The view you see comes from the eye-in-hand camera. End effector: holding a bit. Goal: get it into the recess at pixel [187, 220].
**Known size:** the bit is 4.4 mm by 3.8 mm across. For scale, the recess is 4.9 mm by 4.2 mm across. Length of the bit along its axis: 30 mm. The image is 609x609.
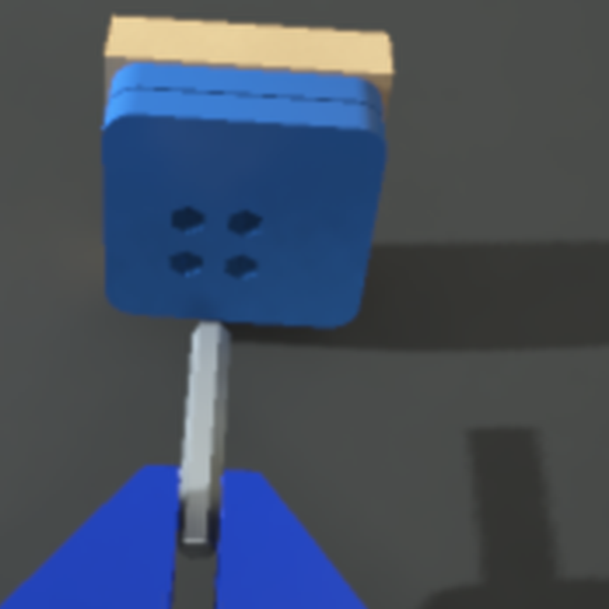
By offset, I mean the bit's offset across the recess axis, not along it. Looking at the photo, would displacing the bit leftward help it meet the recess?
Yes
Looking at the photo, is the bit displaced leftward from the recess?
No
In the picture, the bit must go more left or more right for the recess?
More left
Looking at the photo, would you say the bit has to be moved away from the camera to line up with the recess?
No
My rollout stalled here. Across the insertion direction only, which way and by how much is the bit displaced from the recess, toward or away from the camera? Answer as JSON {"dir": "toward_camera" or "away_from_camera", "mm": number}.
{"dir": "away_from_camera", "mm": 3.7}
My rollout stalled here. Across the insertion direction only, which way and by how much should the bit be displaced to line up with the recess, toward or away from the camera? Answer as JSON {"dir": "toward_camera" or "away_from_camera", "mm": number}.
{"dir": "toward_camera", "mm": 3.7}
